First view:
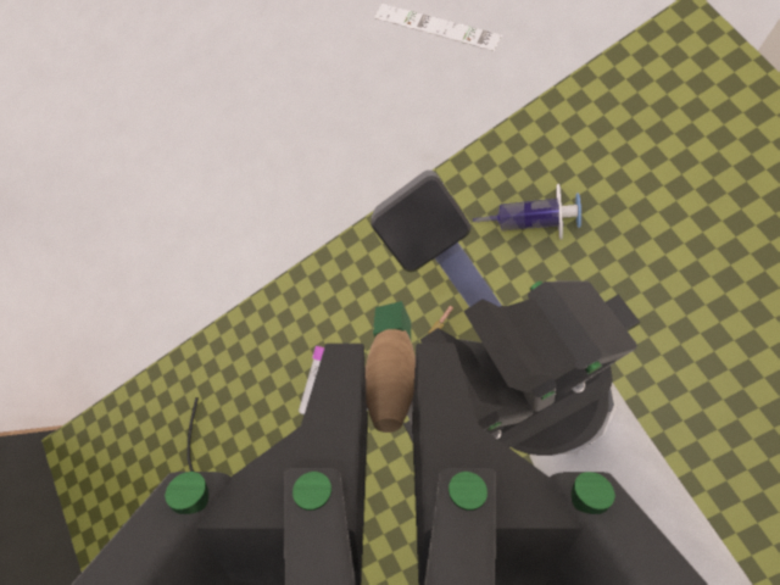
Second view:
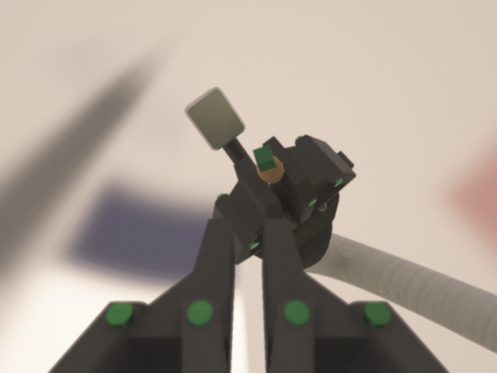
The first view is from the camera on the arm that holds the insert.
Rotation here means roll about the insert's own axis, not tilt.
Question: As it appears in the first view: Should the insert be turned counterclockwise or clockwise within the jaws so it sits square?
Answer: clockwise
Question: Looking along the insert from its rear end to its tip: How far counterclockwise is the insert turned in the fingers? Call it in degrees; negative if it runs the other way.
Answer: 20
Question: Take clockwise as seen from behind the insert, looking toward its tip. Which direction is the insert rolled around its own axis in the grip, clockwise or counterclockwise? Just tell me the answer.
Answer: counterclockwise
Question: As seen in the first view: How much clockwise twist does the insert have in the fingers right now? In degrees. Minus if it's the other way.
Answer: -20
